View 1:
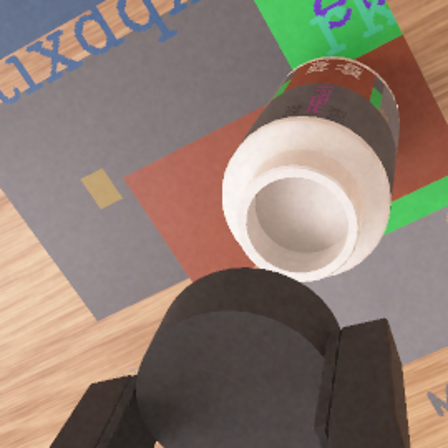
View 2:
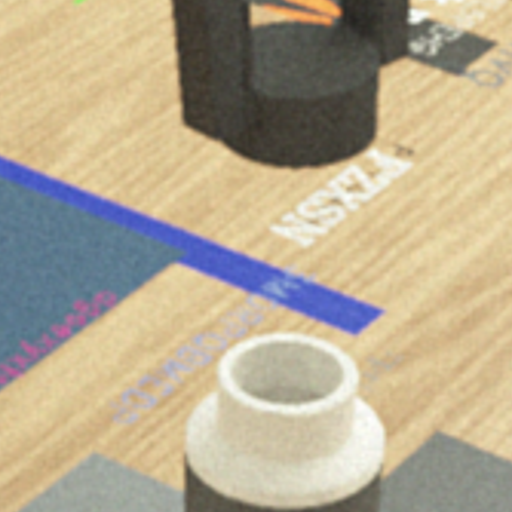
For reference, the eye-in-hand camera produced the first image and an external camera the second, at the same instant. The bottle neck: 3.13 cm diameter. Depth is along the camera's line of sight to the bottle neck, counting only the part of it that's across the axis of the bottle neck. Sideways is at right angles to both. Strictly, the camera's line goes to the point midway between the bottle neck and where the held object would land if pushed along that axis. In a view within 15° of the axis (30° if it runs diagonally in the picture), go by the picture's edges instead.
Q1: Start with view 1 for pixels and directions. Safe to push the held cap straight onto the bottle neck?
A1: Yes. It's lined up and straight, so slide it straight on.
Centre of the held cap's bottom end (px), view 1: [253, 349]
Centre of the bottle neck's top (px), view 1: [297, 226]
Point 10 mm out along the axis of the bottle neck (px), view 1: [291, 241]
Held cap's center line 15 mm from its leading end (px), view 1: [239, 394]
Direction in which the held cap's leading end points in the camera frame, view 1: [0.00, -0.45, 0.90]
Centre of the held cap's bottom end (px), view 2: [296, 128]
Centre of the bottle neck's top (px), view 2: [287, 372]
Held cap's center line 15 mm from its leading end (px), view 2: [297, 65]
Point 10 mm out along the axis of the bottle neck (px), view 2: [288, 335]
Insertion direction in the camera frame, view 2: [-0.03, 0.80, 0.60]
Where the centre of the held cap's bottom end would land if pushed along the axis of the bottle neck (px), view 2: [286, 372]
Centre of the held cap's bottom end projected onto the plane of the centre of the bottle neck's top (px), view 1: [297, 226]
